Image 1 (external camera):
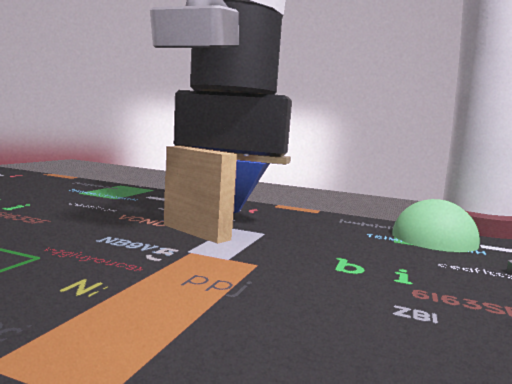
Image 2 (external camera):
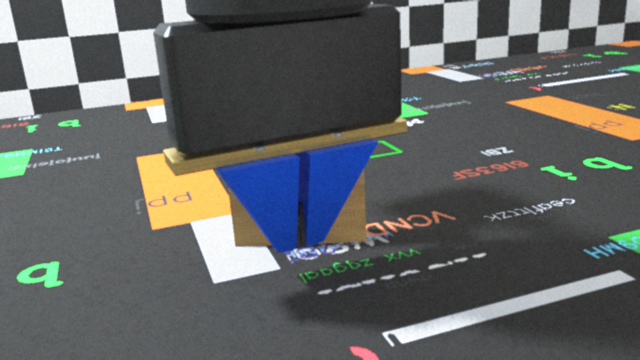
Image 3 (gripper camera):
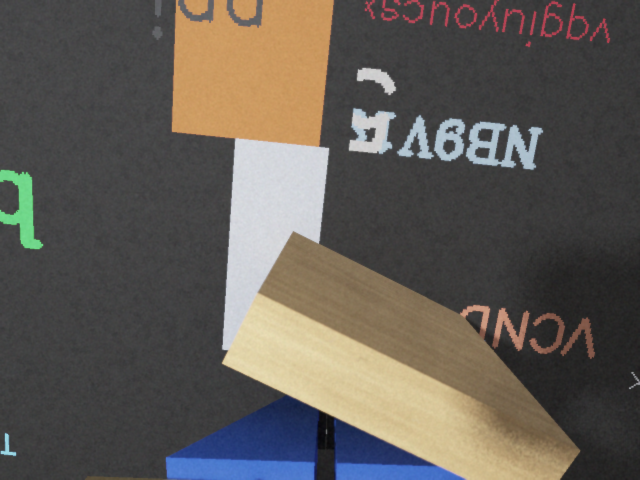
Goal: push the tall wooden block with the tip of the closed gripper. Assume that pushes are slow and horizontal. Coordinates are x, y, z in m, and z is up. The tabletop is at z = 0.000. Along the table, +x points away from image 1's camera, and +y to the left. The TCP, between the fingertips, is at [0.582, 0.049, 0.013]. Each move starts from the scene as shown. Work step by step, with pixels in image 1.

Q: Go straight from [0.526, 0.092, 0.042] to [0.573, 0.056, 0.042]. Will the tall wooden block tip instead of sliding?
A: Center of mass: [197, 191]
Path: [164, 185] to [219, 179]
The push is 0.042 m up, and the edge of the base is 0.008 m past the center of mass.
Tipping takes table friction over about 0.2, and most tables have more.
Answer: Yes.

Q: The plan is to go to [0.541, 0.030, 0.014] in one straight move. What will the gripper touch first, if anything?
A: Path of the gripper's tip: [226, 211] to [248, 222]
Height above the table: 0.013 m to 0.014 m
After 0.001 m, the body of the gripper hits the tall wooden block at [180, 146].
Answer: The tall wooden block

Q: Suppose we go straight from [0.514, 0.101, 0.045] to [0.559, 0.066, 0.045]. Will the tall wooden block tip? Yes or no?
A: Center of mass: [197, 191]
Path: [147, 181] to [206, 176]
The push is 0.045 m up, and the edge of the base is 0.008 m past the center of mass.
Tipping takes table friction over about 0.2, and most tables have more.
Answer: Yes
